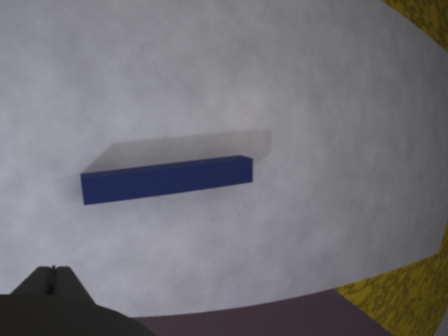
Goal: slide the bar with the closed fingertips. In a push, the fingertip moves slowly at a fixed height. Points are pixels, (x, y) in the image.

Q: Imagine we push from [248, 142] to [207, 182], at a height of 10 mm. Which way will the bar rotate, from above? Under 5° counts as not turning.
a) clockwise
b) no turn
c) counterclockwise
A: a
